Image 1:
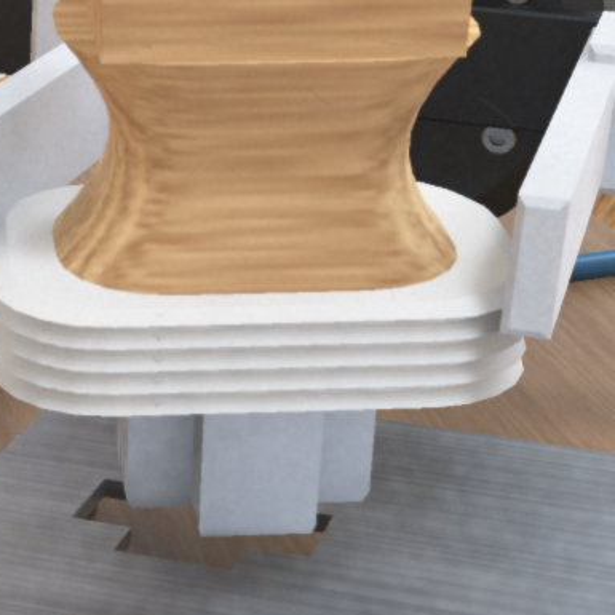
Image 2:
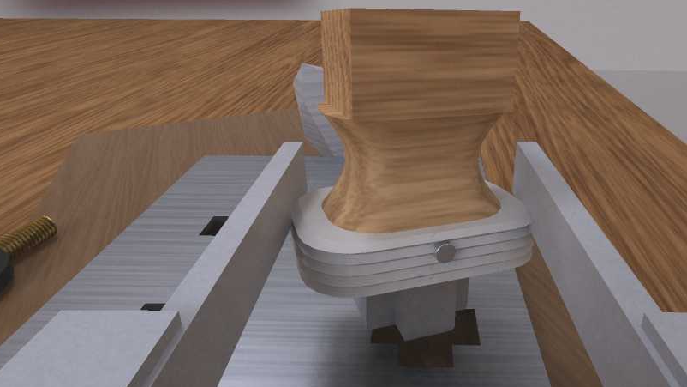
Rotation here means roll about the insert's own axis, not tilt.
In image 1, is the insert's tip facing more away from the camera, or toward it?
away
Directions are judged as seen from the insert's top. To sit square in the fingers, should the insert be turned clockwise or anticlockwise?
clockwise
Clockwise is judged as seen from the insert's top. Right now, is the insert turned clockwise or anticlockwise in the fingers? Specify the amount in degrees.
21 degrees anticlockwise
